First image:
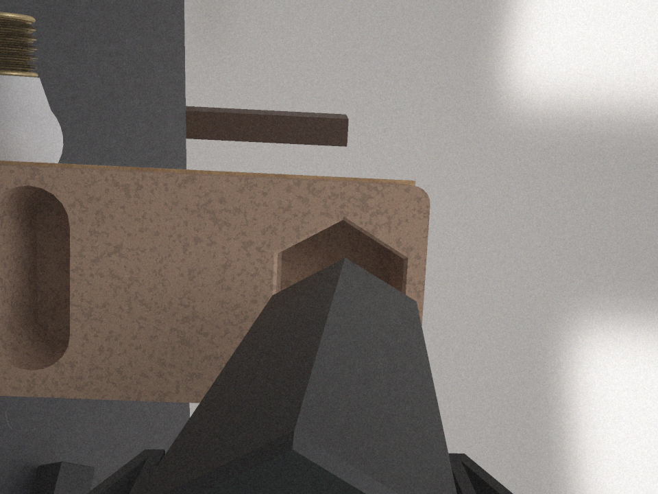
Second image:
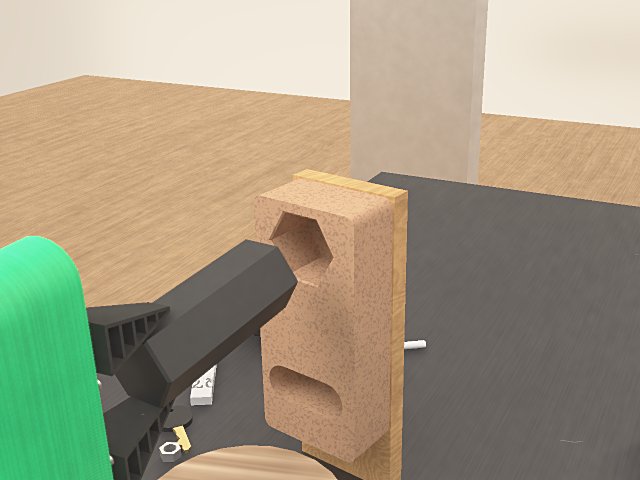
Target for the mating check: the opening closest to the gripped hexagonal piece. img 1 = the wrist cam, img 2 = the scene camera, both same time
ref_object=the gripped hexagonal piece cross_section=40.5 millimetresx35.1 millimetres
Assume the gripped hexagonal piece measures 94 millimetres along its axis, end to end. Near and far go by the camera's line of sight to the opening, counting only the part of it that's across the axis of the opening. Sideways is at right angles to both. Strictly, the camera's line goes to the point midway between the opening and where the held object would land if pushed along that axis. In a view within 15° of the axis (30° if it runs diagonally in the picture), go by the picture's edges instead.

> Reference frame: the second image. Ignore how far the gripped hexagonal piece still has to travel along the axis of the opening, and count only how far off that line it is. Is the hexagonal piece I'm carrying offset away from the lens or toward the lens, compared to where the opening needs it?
It's offset toward the lens.

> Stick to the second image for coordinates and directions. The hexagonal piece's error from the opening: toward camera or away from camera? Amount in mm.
Toward camera, 3.8 mm.

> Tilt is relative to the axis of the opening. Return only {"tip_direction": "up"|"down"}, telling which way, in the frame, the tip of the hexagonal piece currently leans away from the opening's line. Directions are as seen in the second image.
{"tip_direction": "up"}

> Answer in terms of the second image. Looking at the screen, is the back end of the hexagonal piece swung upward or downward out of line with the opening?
downward

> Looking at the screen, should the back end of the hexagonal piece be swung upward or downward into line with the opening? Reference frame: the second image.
upward

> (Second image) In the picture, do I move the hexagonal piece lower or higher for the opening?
Move it higher in the picture.

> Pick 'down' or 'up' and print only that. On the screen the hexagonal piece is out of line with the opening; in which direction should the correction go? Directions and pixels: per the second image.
up
